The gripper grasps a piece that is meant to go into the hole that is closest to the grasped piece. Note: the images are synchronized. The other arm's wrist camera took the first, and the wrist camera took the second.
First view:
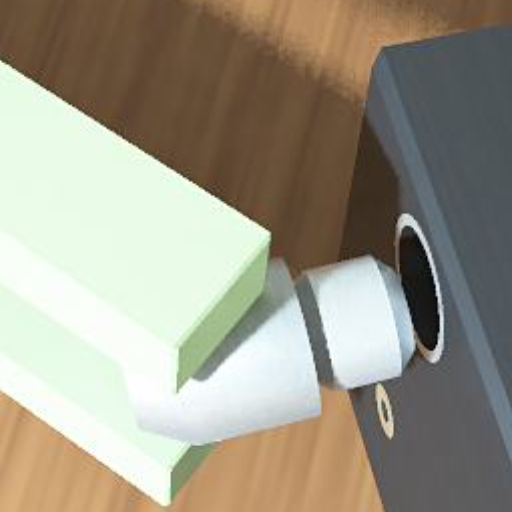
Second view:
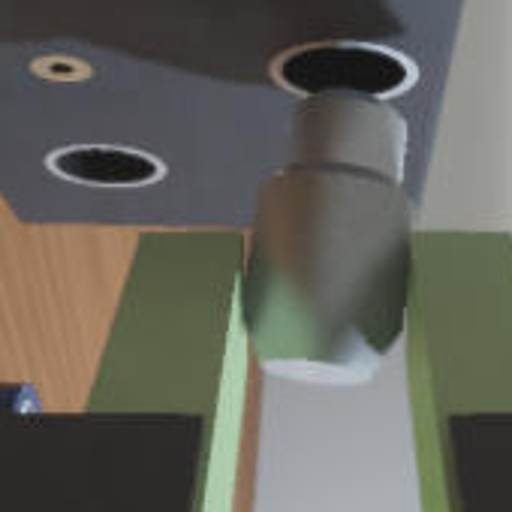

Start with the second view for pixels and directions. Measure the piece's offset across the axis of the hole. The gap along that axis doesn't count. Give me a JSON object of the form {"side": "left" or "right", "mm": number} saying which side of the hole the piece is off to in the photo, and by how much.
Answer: {"side": "right", "mm": 0.9}
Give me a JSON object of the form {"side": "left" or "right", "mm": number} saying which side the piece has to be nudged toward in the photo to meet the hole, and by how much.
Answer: {"side": "left", "mm": 0.9}
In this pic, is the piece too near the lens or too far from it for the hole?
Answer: Too far
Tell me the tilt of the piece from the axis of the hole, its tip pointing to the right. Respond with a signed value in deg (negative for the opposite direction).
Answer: 6
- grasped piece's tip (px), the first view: (401, 311)
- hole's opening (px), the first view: (418, 288)
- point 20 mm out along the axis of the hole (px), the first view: (275, 316)
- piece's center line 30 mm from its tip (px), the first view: (183, 364)
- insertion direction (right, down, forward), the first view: [0.98, -0.19, 0.10]
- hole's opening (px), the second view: (343, 72)
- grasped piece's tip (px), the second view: (349, 106)
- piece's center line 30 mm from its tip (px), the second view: (322, 314)
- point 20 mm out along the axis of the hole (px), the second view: (339, 210)
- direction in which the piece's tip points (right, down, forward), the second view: [0.12, -0.96, 0.24]
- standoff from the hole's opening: 3.5 mm
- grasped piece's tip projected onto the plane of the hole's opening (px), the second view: (349, 83)
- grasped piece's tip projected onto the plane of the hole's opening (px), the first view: (426, 306)
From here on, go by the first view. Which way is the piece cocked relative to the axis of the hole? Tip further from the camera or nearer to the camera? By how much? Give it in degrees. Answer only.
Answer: nearer, 5°
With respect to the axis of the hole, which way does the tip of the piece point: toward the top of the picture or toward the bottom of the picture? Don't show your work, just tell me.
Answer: up
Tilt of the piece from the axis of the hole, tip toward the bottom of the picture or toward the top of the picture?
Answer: up
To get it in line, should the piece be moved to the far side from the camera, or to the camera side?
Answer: To the far side from the camera, 2.3 mm.
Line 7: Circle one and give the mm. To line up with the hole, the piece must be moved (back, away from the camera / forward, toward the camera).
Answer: Back, away from the camera, 2.3 mm
